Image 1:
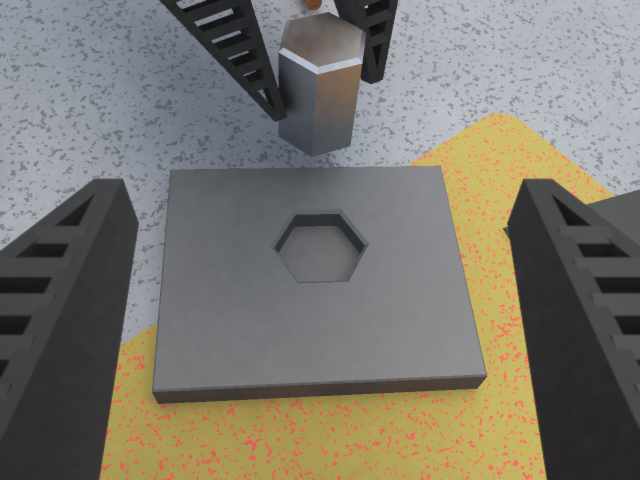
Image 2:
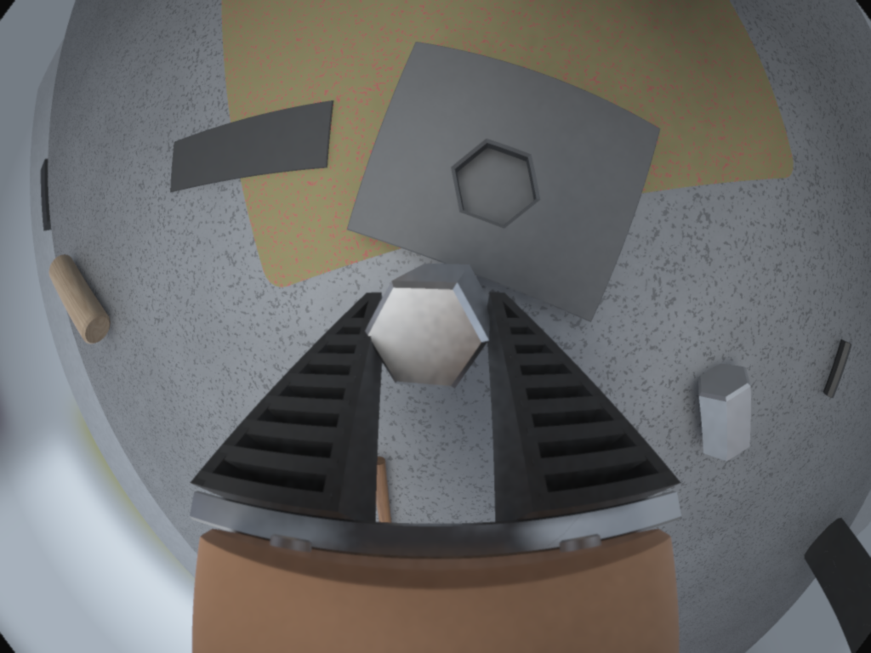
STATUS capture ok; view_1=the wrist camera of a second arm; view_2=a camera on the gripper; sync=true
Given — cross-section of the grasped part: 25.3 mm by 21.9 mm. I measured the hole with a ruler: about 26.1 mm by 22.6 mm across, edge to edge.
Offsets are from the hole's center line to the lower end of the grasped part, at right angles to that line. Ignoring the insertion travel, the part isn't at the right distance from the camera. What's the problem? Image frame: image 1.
It's too far from the camera.
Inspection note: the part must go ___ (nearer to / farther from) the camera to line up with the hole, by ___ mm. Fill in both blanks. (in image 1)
Nearer to, 37.5 mm
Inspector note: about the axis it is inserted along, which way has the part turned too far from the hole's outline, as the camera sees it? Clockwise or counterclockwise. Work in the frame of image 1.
counterclockwise
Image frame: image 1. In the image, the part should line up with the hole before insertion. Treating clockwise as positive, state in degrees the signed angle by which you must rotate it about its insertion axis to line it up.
+19°
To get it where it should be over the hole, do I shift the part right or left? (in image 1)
right
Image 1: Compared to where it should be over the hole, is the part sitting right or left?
left
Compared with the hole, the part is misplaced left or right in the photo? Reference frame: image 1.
Left
